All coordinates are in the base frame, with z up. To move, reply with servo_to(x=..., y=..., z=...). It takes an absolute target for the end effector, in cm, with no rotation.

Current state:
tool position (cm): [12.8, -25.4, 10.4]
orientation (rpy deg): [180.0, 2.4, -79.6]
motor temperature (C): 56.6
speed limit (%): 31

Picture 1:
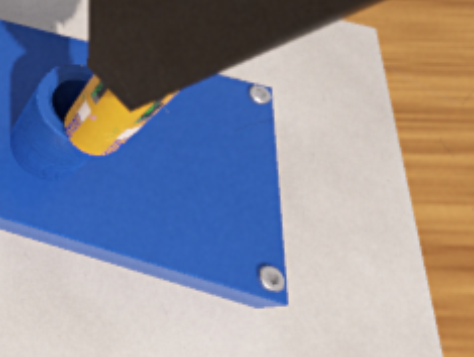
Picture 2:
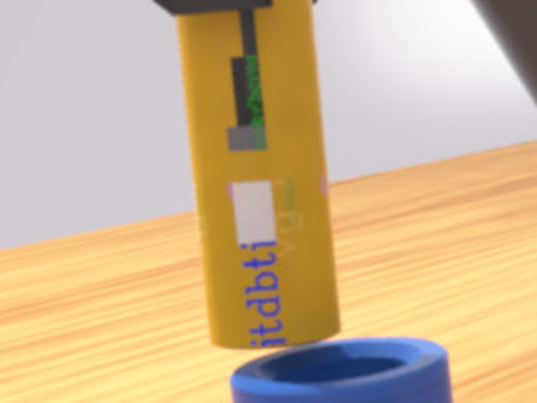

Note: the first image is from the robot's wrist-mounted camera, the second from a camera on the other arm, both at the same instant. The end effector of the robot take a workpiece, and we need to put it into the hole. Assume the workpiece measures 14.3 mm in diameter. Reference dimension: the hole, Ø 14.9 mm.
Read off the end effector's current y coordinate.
-25.4
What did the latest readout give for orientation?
[180.0, 2.4, -79.6]
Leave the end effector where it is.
servo_to(x=12.8, y=-25.4, z=10.4)
